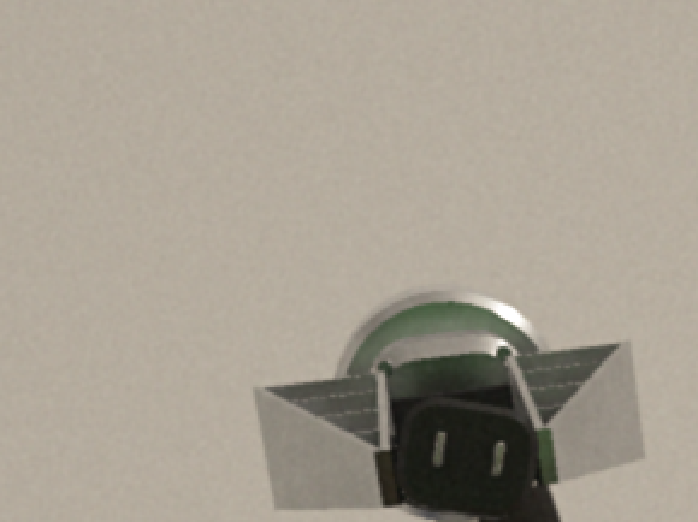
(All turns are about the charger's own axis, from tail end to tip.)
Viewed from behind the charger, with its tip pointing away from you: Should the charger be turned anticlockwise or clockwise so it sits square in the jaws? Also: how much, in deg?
clockwise, 18°
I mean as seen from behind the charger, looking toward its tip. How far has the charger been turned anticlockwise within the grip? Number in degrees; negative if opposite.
18
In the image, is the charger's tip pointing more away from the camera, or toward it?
toward
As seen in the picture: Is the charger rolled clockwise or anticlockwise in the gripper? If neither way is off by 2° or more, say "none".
clockwise
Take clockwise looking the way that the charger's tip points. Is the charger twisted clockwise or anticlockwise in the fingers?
anticlockwise
